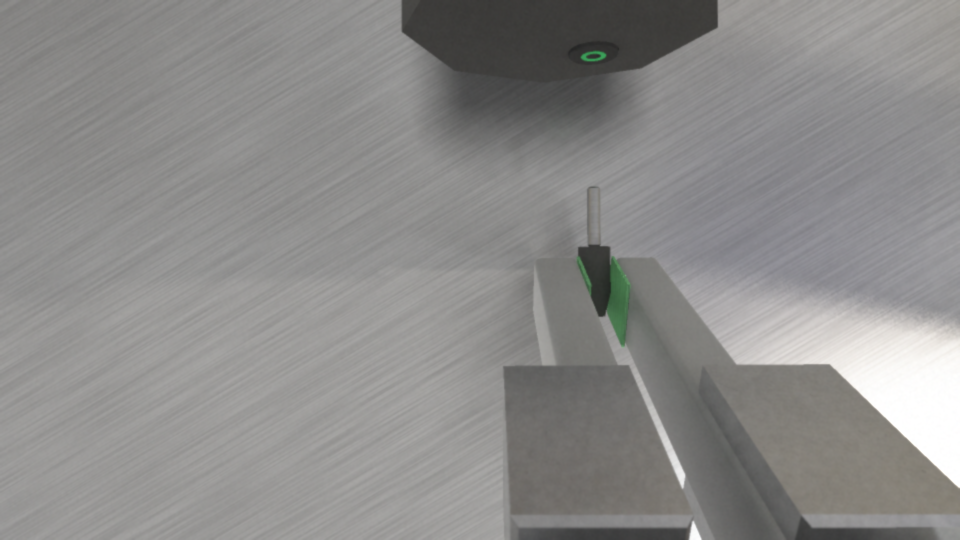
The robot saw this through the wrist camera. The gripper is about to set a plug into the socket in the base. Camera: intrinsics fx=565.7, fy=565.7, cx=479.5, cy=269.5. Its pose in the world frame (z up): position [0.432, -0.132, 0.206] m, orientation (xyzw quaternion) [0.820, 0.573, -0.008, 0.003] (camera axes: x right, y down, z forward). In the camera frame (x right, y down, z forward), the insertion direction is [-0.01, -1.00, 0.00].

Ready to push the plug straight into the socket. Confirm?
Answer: Yes. It's lined up and straight, so guide it straight in.
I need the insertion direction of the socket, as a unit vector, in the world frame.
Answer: [-0.94, 0.34, 0.00]
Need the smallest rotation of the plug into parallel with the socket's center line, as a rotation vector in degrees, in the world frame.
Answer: [0, 0, 0]
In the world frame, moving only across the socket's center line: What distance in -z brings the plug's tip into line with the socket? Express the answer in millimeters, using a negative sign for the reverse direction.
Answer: -0.1
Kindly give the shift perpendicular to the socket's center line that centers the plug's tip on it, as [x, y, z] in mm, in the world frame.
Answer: [0.1, 0.2, 0.1]
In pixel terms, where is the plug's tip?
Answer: (593, 186)
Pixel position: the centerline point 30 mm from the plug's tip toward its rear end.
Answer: (594, 286)
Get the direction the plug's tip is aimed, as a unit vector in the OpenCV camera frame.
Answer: [-0.01, -1.00, 0.00]
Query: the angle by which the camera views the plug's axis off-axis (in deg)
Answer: 82°
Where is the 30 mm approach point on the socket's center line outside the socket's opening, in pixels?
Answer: (594, 155)
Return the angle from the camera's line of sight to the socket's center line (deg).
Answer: 69°
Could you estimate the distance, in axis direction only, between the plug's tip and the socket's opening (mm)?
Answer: 39.3 mm
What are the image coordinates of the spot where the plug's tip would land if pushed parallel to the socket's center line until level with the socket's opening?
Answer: (592, 56)
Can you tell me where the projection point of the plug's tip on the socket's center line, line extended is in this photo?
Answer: (594, 186)
